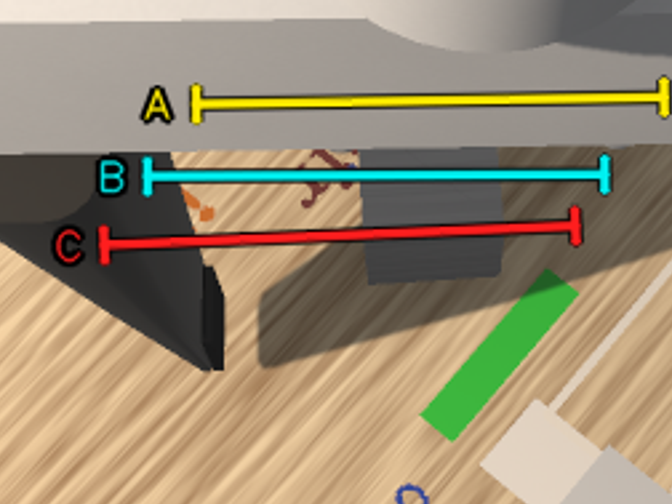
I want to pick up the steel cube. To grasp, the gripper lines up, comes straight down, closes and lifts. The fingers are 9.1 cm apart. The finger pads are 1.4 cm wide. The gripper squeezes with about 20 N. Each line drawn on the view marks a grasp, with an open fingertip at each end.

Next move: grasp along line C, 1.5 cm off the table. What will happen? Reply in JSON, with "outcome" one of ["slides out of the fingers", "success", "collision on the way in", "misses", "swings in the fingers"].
{"outcome": "success"}
